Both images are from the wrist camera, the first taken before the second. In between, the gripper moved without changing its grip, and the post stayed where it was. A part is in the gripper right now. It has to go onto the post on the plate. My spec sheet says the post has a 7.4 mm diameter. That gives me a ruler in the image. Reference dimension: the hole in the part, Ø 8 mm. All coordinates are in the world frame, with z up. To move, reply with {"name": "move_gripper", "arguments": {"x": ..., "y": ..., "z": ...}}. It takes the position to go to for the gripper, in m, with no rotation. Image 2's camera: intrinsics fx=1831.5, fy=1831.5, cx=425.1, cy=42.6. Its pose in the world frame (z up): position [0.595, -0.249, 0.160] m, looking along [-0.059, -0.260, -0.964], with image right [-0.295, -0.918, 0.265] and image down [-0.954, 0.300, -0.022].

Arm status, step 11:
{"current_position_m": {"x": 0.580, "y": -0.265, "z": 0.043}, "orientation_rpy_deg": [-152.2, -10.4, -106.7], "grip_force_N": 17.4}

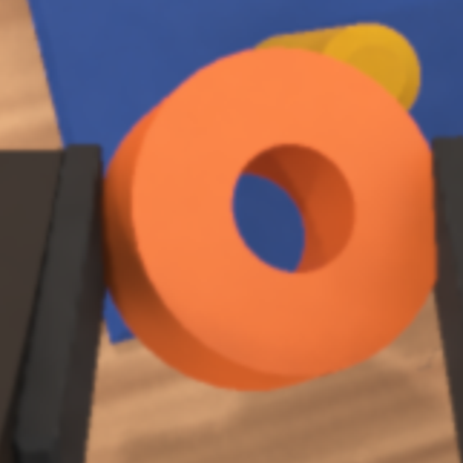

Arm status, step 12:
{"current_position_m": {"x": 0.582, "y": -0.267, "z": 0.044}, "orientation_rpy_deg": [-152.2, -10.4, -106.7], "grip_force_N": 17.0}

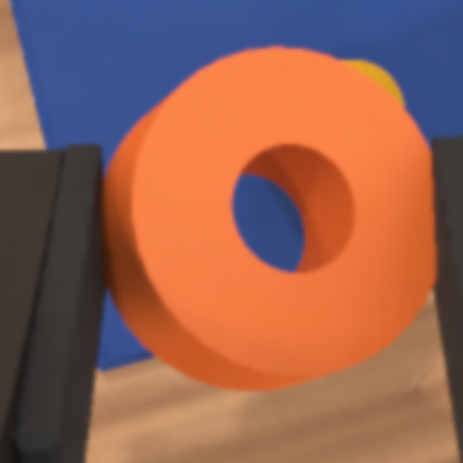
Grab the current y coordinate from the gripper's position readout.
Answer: -0.267 m

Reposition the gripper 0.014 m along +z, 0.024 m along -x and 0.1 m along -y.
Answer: {"name": "move_gripper", "arguments": {"x": 0.558, "y": -0.367, "z": 0.058}}

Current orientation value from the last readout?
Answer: [-152.2, -10.4, -106.7]
